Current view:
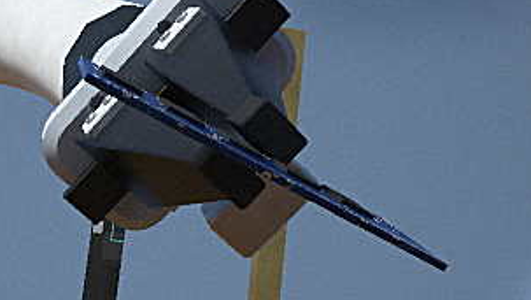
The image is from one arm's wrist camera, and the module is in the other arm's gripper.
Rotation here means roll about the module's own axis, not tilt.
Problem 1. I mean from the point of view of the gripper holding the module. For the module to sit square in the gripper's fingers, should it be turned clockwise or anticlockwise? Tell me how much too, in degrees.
15° anticlockwise
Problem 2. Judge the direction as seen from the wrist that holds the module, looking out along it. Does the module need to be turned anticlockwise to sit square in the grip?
yes
